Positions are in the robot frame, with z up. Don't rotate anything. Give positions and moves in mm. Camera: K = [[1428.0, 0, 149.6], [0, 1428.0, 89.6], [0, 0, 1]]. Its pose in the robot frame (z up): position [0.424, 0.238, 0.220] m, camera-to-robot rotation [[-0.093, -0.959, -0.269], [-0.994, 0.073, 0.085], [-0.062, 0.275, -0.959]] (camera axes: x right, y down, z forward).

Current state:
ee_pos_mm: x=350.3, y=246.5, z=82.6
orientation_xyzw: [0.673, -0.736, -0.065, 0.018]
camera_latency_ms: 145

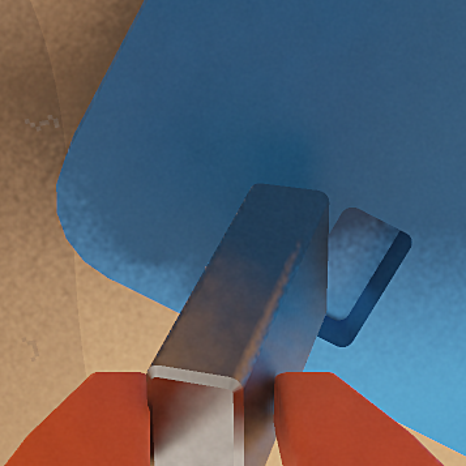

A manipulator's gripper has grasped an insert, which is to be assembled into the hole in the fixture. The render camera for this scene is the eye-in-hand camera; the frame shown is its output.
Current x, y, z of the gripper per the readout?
x=350.3, y=246.5, z=82.6
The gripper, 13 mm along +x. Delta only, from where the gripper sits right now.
x=13.0, y=0.0, z=0.0
